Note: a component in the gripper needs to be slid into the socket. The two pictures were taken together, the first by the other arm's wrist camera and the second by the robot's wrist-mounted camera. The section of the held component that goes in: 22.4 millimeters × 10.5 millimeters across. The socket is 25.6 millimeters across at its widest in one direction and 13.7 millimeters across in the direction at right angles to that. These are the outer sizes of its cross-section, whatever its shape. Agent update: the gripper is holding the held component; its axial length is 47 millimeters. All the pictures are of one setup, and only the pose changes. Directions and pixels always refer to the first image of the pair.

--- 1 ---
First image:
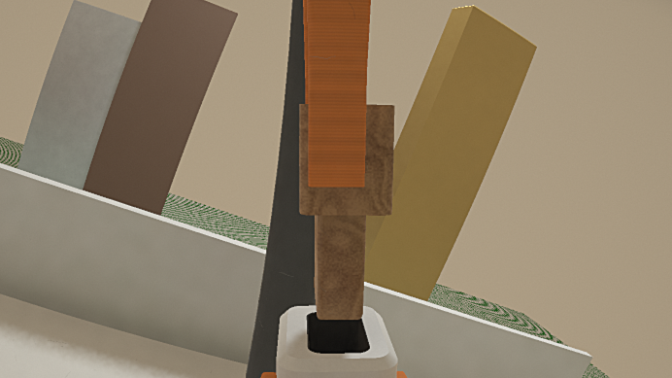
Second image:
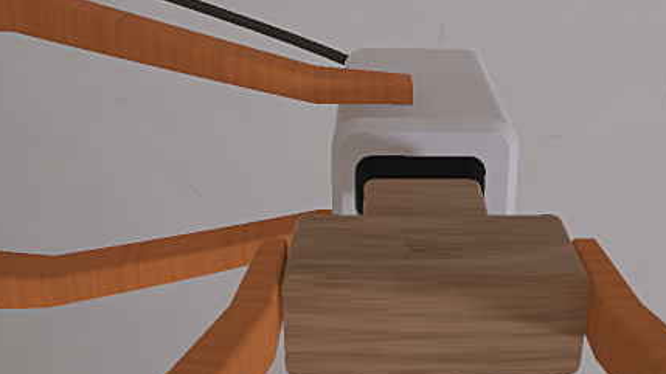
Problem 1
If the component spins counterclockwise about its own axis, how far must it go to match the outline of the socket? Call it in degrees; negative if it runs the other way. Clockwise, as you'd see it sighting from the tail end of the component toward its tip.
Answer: 0.0

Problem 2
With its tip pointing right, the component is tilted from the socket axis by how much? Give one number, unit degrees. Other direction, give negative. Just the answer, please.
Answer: 0.0

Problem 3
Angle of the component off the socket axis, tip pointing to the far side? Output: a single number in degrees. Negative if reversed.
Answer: 0.0

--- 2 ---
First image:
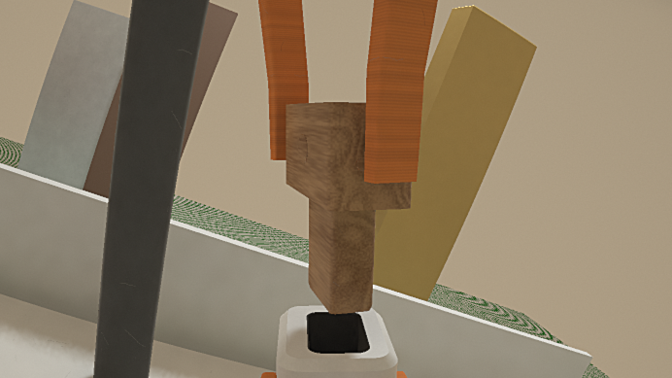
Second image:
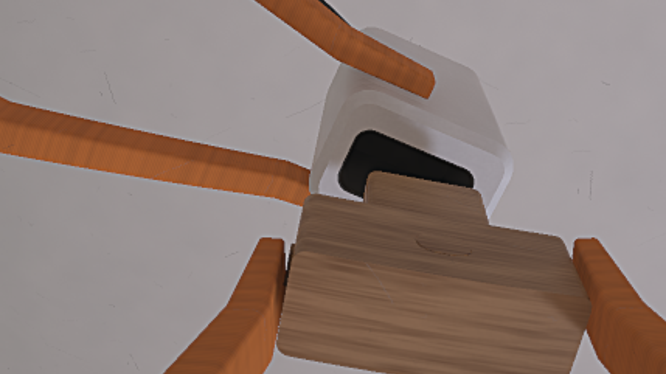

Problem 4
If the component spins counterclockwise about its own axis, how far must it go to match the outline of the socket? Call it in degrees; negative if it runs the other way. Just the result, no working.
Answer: -12.6

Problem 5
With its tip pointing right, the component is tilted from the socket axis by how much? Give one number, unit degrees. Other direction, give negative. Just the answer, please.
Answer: 0.0

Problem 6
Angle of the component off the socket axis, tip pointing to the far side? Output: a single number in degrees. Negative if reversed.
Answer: 0.0

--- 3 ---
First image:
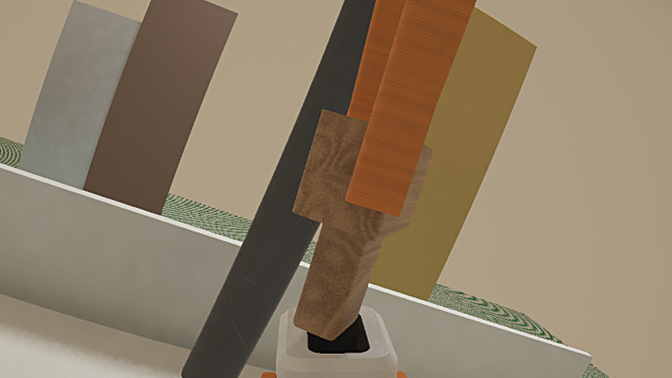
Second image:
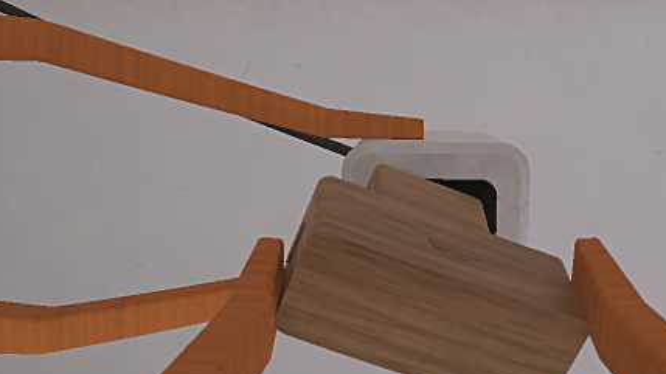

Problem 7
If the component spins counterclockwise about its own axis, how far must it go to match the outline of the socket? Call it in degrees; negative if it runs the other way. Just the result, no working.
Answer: 21.5

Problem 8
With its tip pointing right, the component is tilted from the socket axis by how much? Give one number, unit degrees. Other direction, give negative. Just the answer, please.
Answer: -16.2

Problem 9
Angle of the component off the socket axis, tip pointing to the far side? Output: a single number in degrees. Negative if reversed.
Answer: -3.0

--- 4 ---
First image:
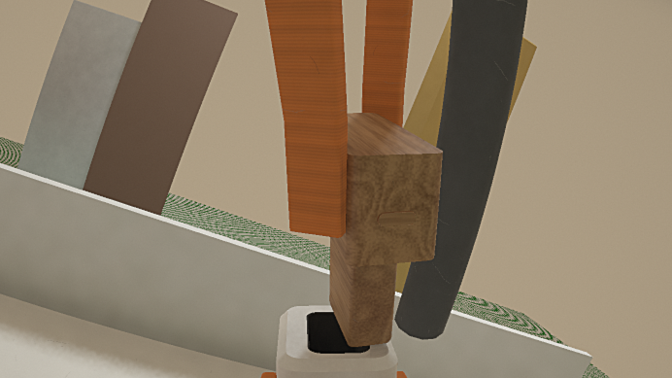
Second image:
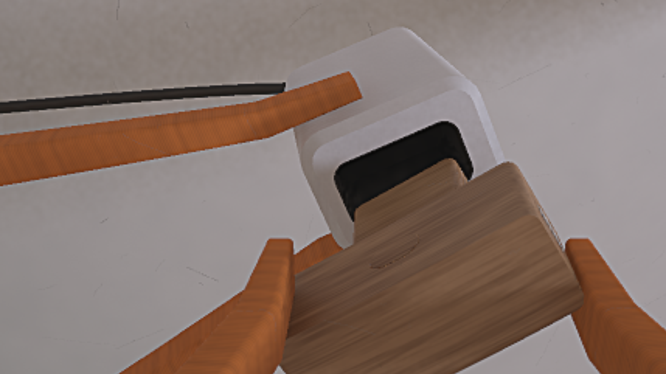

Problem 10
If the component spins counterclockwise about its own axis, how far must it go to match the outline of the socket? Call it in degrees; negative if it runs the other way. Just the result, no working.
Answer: -9.3

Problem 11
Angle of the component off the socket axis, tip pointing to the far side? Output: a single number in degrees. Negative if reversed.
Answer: 9.2
